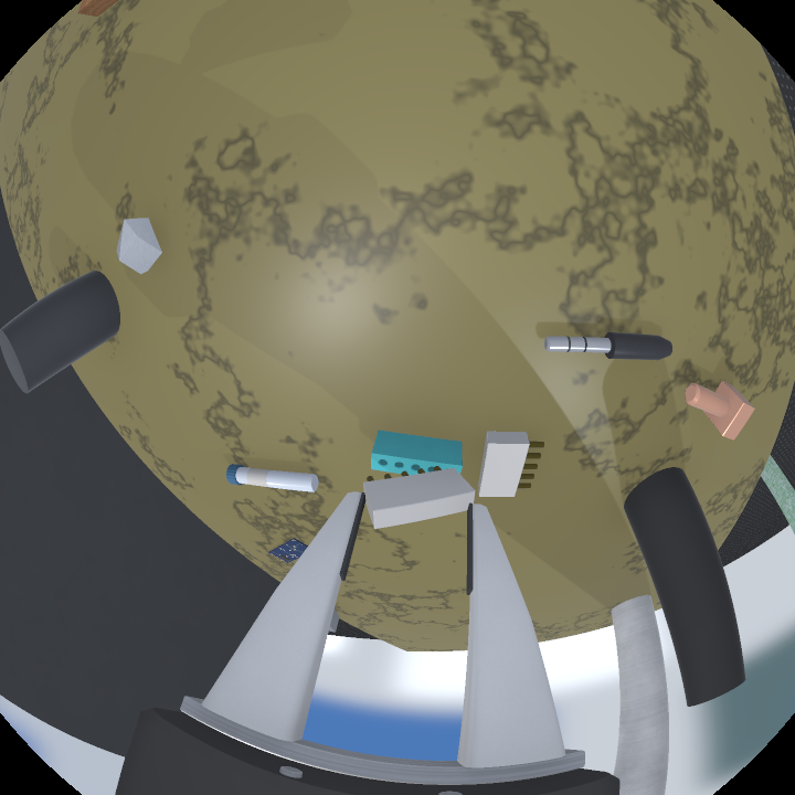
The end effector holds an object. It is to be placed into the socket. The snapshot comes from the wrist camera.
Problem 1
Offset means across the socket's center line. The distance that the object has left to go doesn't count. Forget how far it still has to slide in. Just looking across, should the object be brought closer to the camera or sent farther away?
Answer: farther away
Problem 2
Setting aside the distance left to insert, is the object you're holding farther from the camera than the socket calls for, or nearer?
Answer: Nearer
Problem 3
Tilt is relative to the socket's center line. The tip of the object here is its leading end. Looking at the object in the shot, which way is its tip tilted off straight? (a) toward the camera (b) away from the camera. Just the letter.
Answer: b
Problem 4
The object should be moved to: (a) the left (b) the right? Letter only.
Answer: b
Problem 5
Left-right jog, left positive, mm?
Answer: -5.0 mm
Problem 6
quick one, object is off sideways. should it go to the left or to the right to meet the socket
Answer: to the right
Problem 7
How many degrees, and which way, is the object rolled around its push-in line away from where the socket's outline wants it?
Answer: 3.6° counterclockwise.
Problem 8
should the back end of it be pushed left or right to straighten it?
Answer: left
